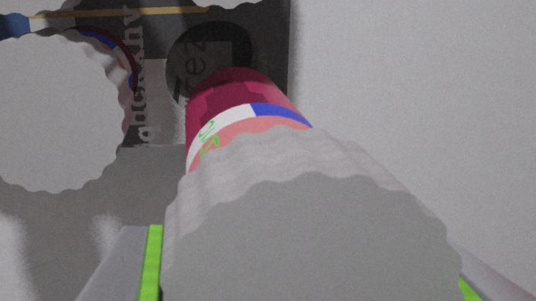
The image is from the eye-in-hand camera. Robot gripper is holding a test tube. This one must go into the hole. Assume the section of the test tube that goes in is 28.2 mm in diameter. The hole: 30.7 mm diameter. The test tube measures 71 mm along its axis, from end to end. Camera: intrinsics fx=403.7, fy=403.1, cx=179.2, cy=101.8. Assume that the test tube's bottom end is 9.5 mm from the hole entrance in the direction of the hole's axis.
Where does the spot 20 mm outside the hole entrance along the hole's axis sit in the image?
(220, 89)
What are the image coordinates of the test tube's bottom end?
(234, 114)
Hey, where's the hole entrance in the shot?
(215, 72)
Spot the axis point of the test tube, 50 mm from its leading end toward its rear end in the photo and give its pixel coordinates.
(271, 209)
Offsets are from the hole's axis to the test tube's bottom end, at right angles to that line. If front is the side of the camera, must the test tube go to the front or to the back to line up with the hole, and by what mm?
To the front, 11 mm.
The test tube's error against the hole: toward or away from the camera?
Away
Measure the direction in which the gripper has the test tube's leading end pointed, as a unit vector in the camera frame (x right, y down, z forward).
[0.01, -0.29, 0.96]
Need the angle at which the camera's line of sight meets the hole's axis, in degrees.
13°
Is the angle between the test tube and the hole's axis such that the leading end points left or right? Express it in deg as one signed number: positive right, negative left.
-1
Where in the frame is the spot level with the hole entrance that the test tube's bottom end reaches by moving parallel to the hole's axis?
(231, 105)
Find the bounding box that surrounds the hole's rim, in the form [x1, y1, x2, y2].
[165, 20, 267, 119]
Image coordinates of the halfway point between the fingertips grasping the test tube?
(281, 248)
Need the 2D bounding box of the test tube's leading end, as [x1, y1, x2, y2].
[190, 71, 279, 155]
